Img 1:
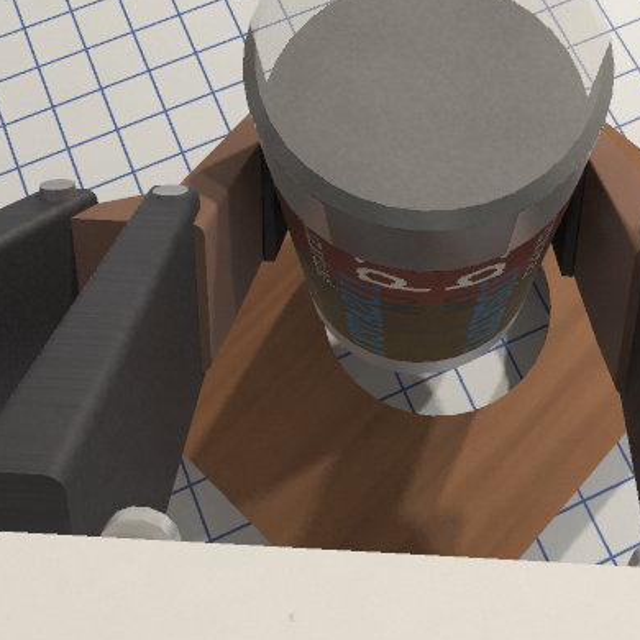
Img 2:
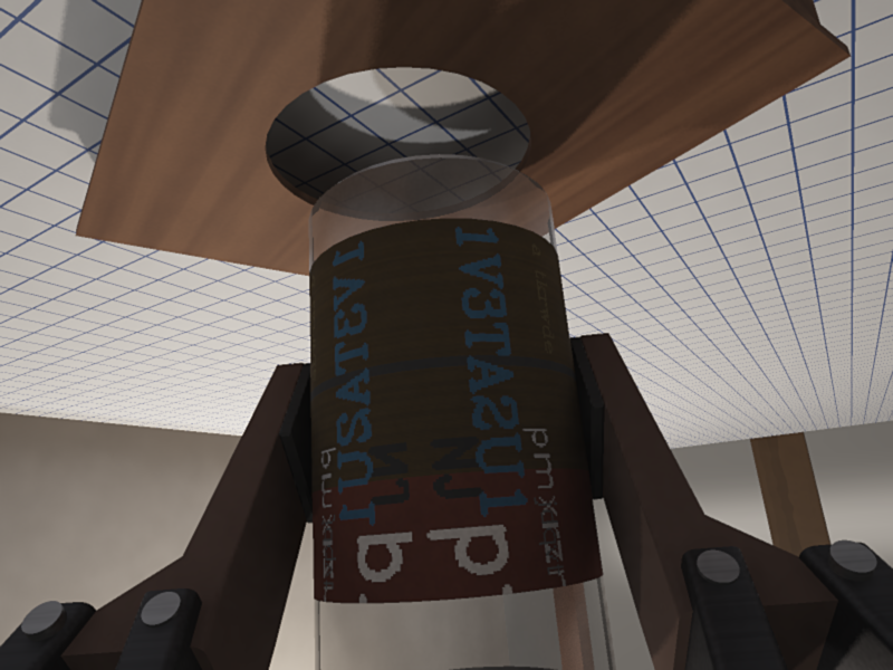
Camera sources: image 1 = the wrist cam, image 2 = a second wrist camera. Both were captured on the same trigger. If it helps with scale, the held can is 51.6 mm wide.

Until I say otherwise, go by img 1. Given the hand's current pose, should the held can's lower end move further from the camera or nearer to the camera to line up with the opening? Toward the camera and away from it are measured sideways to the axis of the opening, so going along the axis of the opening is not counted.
nearer

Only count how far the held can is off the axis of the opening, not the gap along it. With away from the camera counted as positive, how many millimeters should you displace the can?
-4.1 mm

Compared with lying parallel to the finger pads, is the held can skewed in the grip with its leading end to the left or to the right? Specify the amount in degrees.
0.0°
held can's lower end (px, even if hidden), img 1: [417, 268]
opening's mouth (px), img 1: [436, 301]
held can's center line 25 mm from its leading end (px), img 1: [419, 229]
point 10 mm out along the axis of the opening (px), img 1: [438, 289]
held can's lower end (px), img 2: [430, 217]
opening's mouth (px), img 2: [400, 159]
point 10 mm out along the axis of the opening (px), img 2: [403, 200]
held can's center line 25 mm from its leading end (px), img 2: [438, 326]
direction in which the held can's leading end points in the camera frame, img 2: [-0.08, -0.95, 0.29]
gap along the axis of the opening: 12.4 mm
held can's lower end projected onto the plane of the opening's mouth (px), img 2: [426, 167]
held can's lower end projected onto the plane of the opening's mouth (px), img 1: [417, 284]
